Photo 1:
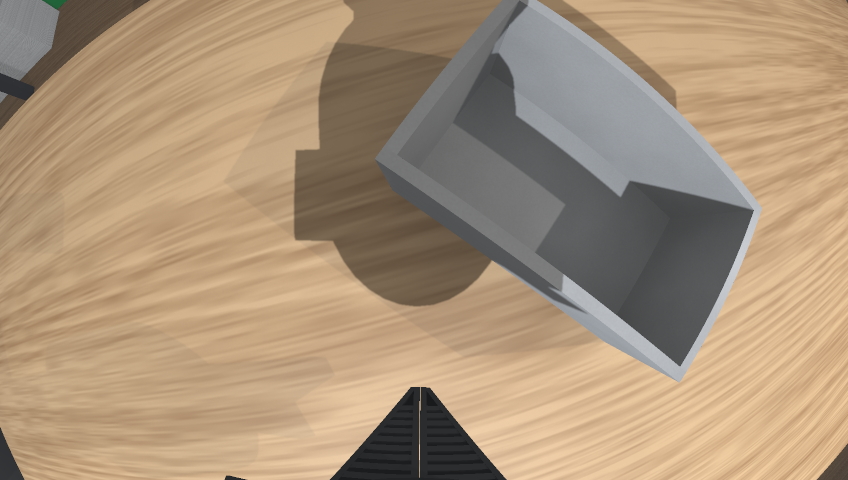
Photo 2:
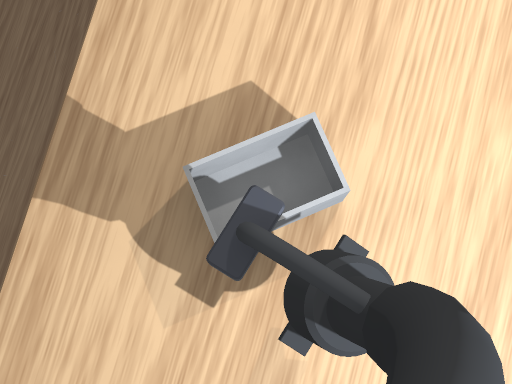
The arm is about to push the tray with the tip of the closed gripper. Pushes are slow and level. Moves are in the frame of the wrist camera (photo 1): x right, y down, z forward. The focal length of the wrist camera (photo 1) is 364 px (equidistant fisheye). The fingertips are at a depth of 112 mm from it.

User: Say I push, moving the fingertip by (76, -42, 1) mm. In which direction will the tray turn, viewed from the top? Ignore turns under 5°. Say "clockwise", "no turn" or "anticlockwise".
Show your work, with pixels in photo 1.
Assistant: The push goes from (420, 395) to (637, 266).
In photo 1, it goes mostly right.
The center of mass is at (574, 196). Projected to the push's height, it's at (585, 193).
The push's line passes below the center of mass.
Pushing right, below the center of mass, turns it counterclockwise.
Answer: anticlockwise

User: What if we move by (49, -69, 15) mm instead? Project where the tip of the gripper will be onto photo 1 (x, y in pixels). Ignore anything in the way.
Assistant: (552, 191)
